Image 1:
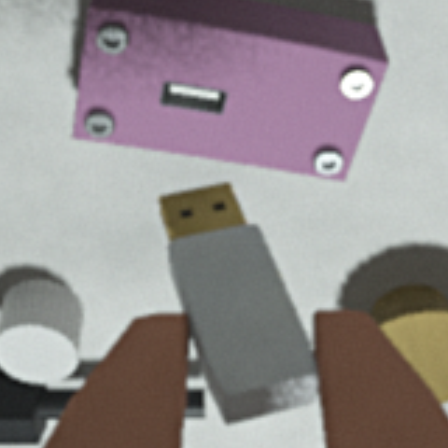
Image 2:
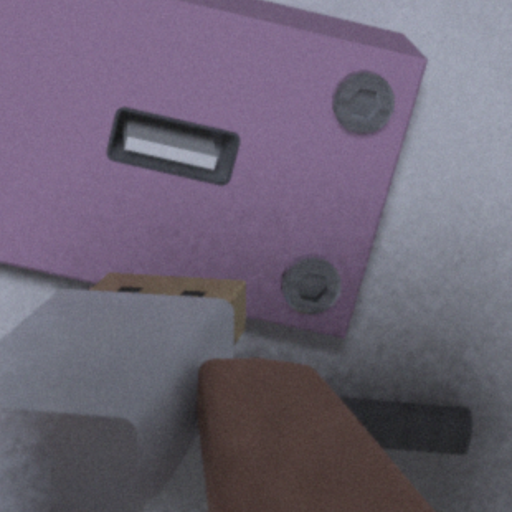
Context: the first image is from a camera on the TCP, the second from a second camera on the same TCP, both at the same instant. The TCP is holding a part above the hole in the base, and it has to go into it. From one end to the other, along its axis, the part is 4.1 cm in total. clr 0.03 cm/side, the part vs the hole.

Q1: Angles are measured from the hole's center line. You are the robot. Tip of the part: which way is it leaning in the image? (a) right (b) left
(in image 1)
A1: b
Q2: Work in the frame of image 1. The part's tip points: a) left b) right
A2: a
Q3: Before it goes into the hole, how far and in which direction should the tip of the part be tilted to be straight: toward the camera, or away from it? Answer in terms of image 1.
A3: 3° away from the camera
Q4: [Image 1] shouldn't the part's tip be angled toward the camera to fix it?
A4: no
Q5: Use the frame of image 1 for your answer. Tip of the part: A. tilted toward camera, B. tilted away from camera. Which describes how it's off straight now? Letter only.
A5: A
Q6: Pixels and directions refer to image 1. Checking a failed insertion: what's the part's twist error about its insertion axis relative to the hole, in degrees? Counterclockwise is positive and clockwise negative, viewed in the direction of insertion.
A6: 14°
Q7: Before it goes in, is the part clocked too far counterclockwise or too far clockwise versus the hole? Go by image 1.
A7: counterclockwise
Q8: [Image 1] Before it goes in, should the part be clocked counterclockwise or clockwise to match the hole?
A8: clockwise
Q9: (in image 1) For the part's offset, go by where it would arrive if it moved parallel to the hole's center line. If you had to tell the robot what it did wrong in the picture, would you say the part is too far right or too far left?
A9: I'd say it's too far right.
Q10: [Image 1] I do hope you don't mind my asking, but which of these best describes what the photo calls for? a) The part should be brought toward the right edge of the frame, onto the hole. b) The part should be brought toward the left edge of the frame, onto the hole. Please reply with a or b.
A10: b
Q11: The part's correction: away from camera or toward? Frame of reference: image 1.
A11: Away from the camera.
